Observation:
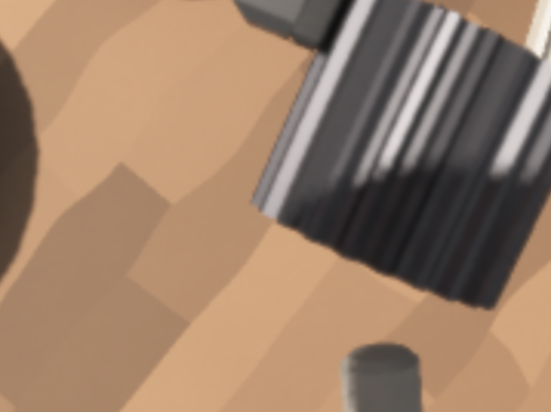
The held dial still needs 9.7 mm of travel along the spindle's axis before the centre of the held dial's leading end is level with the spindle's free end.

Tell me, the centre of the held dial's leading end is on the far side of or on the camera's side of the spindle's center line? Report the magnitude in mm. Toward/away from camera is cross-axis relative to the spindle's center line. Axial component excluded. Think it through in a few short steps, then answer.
Leading end at (374, 251), spindle at (379, 352)
Gap along the axis ≈ 9.7 mm
Pushed straight on, it lands at (381, 357)
Its miss has a component of 5.5 px towards the camera
Scale that way ≈ 3.33 px/mm
Offset = 5.5 / 3.33 = 1.7 mm
Answer: 1.7 mm to the camera's side
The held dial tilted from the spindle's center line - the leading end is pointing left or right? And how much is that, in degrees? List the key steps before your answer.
Leading end at (374, 251)
20 mm back along its center line: (471, 42)
If it were straight, that would be at (358, 20)
The difference has a component of 111.9 px right
At about 11.94 px/mm, that's 111.9 / 11.94 = 9.4 mm
Its tail end leans asin(9.4 / 20) = 28° that way, so its leading end points left
Answer: 28° left
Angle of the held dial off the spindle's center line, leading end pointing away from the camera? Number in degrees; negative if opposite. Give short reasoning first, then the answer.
If it were straight, the held dial would be seen about 79° from end-on
It's seen about 83° from end-on
Its tail end leans 83 - 79 = 4° away from the camera, so its leading end points towards the camera
Answer: -4
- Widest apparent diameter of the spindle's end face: 61 px
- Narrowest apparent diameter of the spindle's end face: 18 px
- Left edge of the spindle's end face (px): (348, 354)
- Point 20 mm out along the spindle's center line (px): (364, 132)
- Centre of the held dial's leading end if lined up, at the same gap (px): (371, 247)
